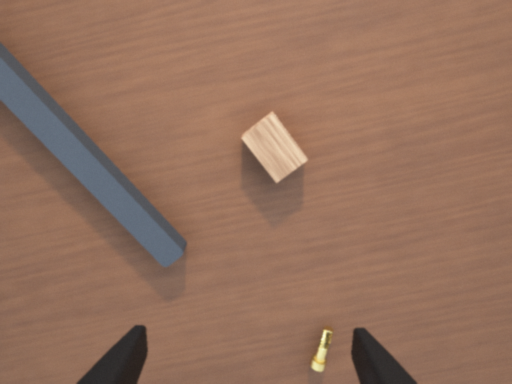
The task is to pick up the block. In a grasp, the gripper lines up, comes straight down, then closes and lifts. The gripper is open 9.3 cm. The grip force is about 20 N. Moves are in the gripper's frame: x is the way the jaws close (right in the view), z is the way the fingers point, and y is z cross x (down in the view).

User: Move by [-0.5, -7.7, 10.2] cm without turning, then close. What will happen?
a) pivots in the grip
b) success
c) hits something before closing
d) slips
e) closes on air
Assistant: b
